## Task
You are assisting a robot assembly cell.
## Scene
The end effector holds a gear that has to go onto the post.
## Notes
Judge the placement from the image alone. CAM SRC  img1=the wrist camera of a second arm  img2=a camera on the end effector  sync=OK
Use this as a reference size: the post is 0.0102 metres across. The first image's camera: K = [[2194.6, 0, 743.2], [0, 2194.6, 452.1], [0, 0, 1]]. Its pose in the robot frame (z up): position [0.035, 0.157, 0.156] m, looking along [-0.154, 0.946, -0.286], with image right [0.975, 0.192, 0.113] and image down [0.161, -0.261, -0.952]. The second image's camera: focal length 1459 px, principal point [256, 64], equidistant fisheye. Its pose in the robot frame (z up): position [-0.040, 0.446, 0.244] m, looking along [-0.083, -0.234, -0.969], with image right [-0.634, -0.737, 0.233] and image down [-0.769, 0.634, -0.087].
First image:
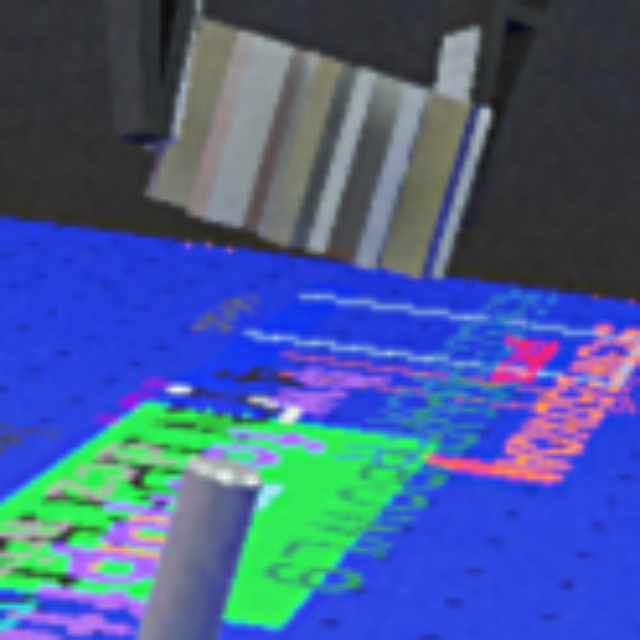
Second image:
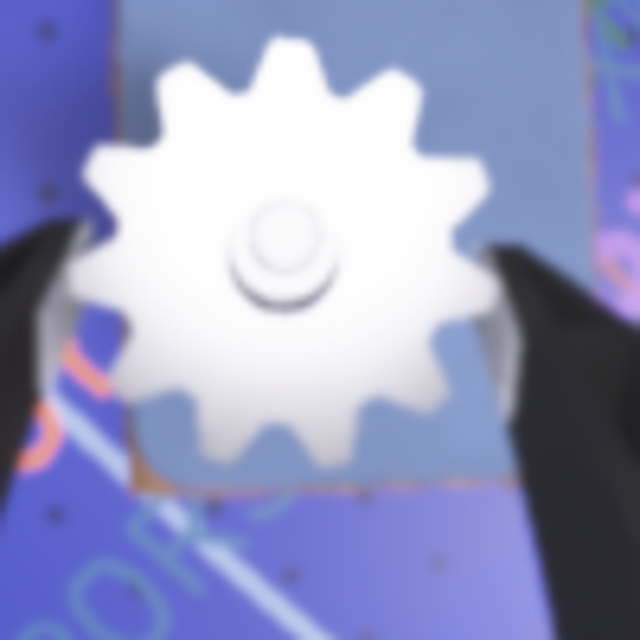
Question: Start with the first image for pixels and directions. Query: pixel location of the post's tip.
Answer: [227, 466]

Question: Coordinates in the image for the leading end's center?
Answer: [295, 235]

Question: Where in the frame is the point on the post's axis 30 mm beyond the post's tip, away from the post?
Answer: [291, 245]

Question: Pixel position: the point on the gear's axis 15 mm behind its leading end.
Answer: [327, 122]

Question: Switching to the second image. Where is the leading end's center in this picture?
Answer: [284, 247]

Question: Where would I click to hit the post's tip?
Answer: [285, 236]

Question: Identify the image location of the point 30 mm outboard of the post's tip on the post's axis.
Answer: [284, 247]

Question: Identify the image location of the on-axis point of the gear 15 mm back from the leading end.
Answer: [283, 254]

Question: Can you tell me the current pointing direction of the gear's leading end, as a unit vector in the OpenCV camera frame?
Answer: [0.02, 0.08, 1.00]

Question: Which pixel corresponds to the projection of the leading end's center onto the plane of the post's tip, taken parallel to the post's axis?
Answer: [284, 236]

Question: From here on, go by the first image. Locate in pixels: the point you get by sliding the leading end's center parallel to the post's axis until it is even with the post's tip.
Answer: [227, 466]

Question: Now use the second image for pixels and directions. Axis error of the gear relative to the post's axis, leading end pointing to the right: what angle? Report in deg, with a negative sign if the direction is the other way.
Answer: 0
